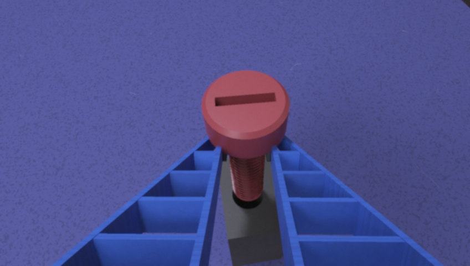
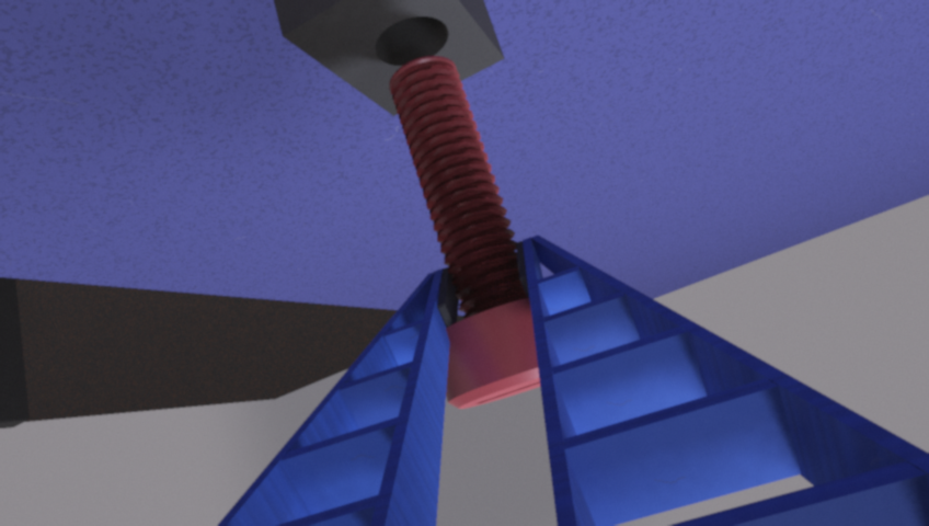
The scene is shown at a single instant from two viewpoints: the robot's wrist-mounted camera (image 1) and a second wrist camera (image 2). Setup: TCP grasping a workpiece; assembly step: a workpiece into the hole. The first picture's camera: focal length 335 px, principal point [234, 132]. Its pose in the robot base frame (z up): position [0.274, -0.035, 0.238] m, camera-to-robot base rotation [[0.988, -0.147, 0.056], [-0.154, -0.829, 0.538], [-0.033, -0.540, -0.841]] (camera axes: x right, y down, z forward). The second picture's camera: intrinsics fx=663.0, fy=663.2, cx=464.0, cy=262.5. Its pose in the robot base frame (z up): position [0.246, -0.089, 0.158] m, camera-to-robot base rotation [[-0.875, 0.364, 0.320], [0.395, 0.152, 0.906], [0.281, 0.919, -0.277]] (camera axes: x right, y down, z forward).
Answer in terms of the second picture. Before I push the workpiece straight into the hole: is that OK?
Yes. It's lined up and straight, so push it straight in.
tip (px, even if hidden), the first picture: [248, 187]
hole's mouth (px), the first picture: [247, 193]
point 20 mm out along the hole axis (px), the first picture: [247, 178]
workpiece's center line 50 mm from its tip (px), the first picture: [246, 133]
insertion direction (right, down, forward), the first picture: [0.03, 0.54, 0.84]
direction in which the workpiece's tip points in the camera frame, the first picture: [0.05, 0.56, 0.83]
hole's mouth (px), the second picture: [412, 42]
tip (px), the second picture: [422, 76]
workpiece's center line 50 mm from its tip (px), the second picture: [492, 286]
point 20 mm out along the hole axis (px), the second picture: [436, 118]
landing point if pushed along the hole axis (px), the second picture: [411, 42]
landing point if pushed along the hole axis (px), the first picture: [248, 194]
